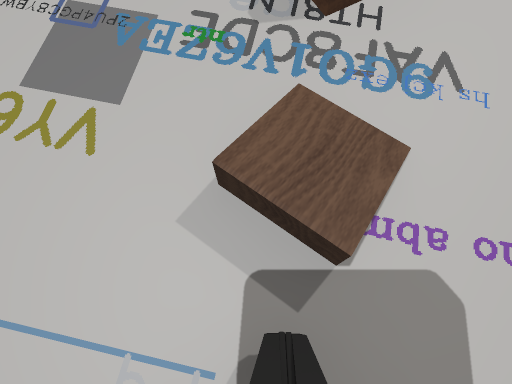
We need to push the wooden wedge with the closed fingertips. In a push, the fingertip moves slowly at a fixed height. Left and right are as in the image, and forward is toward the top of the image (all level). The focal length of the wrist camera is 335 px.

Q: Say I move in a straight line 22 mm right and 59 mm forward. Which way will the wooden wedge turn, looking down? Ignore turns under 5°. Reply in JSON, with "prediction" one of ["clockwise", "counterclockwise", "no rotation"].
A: {"prediction": "counterclockwise"}
